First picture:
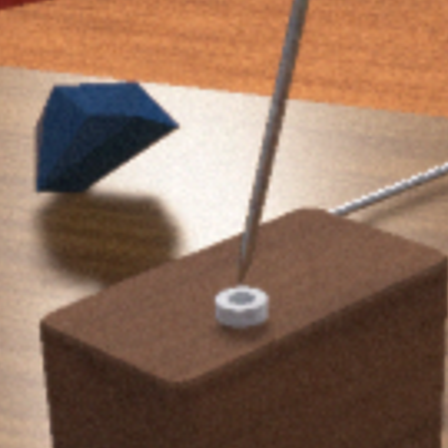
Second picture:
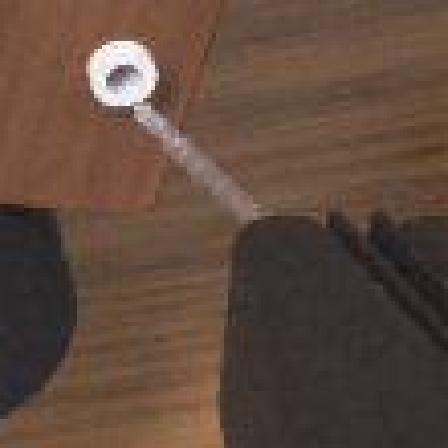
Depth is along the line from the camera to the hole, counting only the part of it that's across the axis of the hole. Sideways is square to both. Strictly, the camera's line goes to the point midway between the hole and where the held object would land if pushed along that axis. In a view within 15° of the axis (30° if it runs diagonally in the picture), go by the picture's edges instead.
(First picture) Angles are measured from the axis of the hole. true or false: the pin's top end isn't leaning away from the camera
false
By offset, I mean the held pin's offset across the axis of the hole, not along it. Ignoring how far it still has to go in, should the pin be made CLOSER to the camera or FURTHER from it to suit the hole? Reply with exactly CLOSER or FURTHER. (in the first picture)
FURTHER
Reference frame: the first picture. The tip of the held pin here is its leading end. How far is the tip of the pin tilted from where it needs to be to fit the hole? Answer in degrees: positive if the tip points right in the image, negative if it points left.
-14°
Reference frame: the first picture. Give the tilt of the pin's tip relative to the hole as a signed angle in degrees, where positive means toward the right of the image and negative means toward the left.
-14°
